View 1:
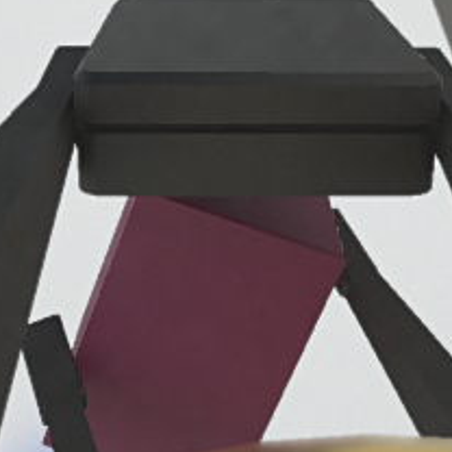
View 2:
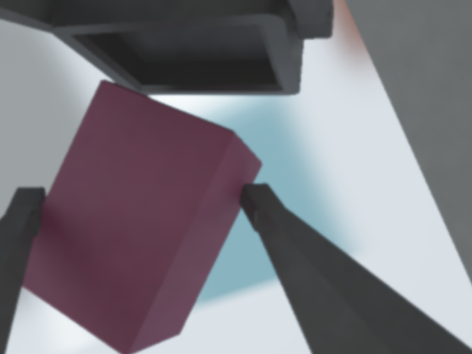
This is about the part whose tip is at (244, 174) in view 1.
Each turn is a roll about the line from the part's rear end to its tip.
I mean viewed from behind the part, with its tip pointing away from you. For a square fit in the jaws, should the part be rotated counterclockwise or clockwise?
Clockwise
